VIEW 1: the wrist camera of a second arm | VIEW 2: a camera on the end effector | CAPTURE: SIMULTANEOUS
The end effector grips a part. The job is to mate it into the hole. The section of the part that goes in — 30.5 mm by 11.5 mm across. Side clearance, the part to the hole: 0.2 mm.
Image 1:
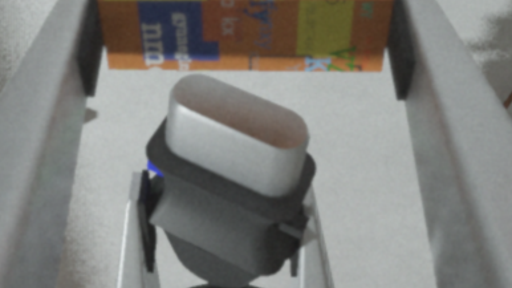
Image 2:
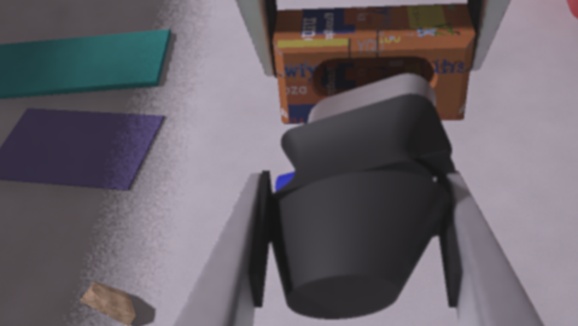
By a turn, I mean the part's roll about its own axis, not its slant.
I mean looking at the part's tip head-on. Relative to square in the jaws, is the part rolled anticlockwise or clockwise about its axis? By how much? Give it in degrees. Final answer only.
23 degrees clockwise
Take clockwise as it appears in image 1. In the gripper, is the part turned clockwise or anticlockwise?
clockwise
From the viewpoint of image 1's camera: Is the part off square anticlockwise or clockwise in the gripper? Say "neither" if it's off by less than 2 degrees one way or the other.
clockwise
